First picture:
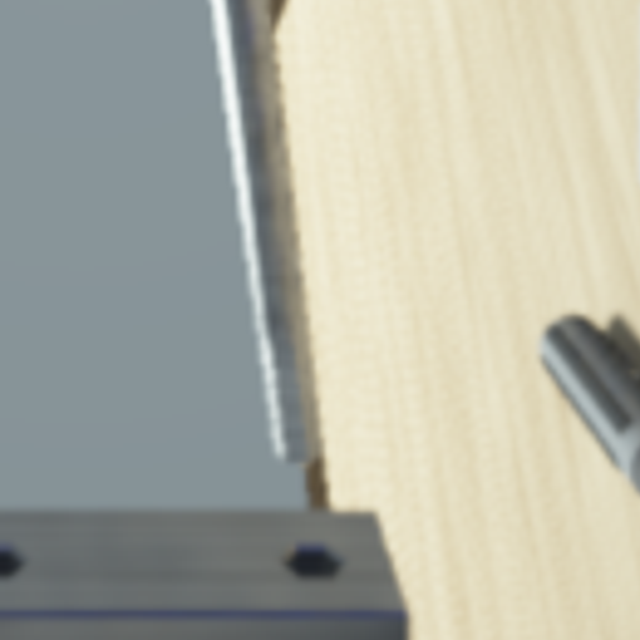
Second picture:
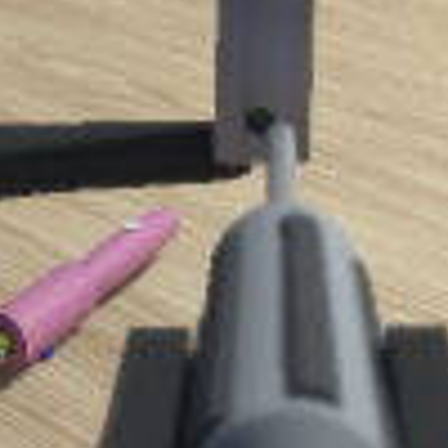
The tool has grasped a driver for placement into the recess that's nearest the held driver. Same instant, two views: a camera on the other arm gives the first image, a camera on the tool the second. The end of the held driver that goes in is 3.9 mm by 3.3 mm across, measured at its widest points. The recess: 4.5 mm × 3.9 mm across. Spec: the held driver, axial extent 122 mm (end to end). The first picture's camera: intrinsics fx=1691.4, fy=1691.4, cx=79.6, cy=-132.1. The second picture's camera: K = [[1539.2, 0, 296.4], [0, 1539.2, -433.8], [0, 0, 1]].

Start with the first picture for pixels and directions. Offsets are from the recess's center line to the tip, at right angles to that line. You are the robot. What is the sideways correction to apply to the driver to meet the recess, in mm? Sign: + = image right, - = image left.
+1.1 mm
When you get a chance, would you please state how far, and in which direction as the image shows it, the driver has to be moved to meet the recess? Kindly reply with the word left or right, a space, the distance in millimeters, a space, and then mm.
right 1.1 mm
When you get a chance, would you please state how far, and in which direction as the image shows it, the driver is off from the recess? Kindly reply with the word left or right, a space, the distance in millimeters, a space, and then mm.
left 1.1 mm
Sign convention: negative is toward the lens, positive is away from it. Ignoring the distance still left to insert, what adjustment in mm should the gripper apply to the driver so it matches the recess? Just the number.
-2.9
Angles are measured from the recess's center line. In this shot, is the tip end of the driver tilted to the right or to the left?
It's tilted to the right.
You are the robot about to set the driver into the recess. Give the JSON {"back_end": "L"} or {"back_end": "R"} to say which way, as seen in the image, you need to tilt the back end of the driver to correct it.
{"back_end": "R"}
